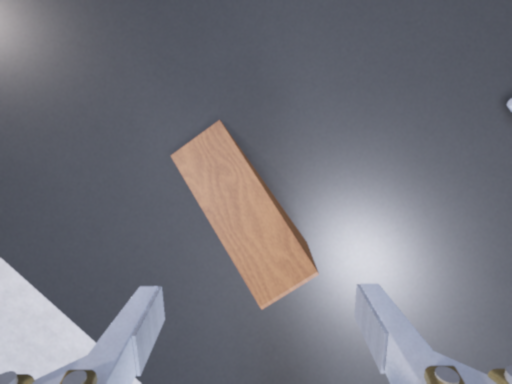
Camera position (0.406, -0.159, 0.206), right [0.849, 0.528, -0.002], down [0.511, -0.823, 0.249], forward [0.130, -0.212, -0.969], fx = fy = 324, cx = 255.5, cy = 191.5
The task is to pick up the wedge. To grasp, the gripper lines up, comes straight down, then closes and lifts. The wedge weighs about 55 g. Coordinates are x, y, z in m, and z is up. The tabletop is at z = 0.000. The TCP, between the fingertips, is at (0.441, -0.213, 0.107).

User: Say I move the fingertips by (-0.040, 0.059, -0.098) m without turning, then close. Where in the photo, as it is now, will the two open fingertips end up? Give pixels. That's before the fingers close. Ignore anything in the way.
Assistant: (195, 97) and (309, 95)

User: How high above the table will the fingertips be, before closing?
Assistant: 0.009 m

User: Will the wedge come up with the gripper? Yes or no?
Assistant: No

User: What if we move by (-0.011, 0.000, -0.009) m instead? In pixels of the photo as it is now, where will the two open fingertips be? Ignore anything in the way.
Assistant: (143, 273) and (322, 271)

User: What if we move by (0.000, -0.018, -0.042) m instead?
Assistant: (170, 280) and (307, 278)

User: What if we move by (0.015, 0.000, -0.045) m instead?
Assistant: (217, 263) and (353, 262)

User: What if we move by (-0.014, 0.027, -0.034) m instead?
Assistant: (185, 193) and (342, 191)
